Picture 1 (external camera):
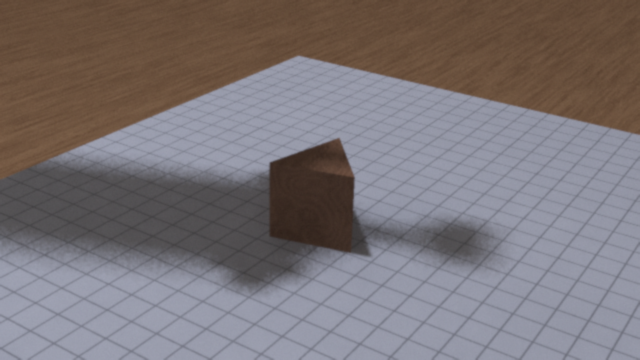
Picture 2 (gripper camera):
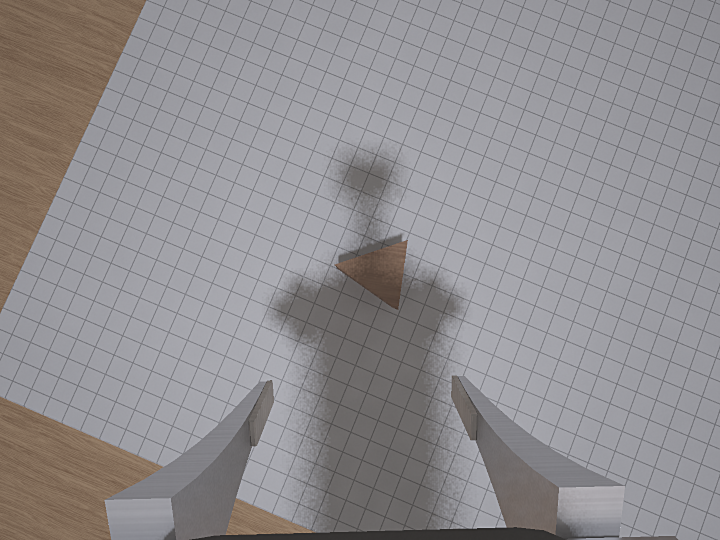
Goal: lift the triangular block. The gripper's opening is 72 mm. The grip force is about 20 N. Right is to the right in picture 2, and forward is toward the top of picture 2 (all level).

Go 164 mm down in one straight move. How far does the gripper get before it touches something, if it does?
About 146 mm
